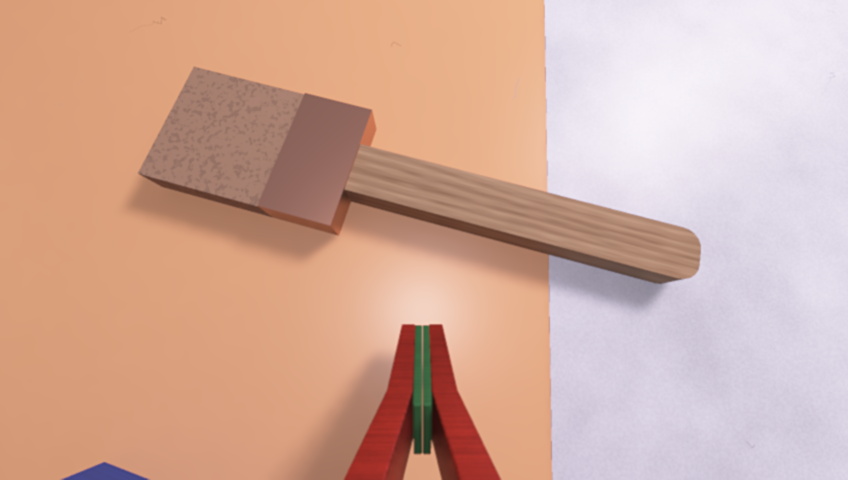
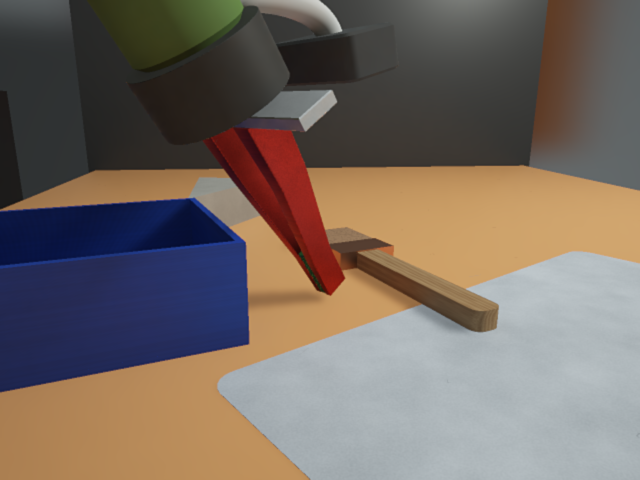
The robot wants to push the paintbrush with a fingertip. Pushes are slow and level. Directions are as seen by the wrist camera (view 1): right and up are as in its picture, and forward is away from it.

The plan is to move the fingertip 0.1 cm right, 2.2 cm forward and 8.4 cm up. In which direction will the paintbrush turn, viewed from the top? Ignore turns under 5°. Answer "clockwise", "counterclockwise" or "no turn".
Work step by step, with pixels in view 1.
The push goes from [422, 345] to [424, 108].
In view 1, it goes mostly up.
The center of mass is at [367, 176].
The push's line passes right of the center of mass.
Pushing up, right of the center of mass, turns it counterclockwise.
Answer: counterclockwise

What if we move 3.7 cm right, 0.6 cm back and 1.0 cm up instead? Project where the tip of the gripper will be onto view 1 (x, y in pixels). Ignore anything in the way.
[542, 318]

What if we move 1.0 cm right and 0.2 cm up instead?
[454, 340]
